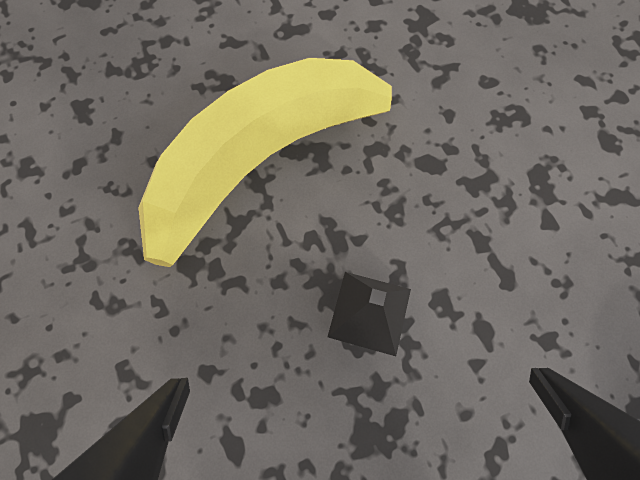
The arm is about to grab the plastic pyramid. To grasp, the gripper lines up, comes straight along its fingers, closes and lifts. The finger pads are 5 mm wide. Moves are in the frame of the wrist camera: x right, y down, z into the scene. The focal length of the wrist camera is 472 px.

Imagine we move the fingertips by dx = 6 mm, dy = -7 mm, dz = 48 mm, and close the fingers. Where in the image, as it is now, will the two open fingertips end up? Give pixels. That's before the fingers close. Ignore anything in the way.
(241, 325) and (488, 318)

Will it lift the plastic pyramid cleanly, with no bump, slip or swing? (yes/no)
no
